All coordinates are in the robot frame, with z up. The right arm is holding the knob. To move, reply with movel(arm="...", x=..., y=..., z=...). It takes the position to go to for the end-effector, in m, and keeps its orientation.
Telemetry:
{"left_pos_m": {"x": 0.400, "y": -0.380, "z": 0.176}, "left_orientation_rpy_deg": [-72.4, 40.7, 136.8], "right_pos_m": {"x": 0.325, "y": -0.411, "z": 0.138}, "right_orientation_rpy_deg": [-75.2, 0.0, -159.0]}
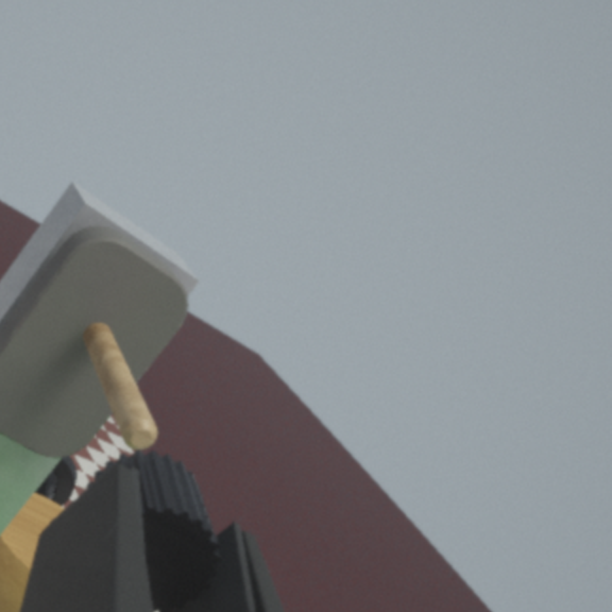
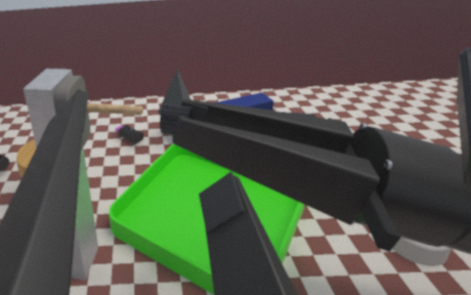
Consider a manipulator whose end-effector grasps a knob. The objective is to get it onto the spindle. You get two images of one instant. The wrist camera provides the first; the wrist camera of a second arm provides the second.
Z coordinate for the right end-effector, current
0.138 m
